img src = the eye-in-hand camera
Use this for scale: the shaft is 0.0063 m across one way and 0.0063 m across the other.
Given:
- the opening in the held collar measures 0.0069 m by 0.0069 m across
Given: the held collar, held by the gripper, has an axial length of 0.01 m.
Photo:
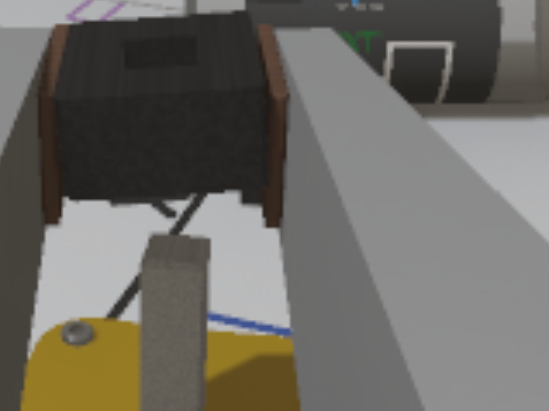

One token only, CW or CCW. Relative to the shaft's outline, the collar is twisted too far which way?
CCW
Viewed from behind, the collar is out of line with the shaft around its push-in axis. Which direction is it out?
Counterclockwise
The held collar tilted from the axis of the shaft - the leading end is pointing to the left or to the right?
right
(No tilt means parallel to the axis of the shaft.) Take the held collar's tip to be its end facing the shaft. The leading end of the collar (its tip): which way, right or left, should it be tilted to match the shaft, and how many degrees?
Left, 4.6°
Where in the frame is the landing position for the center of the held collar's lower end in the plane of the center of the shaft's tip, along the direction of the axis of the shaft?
[166, 269]
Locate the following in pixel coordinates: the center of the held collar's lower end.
[167, 150]
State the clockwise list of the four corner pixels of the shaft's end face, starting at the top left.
[155, 232], [203, 236], [196, 263], [146, 258]
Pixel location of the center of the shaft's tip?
[175, 247]
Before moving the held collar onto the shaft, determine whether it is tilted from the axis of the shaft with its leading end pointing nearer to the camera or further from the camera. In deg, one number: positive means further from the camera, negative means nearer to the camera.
-0.5
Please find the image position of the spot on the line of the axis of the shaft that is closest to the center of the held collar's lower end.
[177, 131]
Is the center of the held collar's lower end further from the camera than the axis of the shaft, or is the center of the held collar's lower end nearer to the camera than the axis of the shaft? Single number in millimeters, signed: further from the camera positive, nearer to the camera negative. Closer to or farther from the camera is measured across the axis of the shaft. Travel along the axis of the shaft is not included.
-4
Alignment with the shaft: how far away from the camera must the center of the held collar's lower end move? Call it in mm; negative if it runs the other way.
4
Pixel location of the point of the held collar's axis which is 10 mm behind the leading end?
[159, 54]
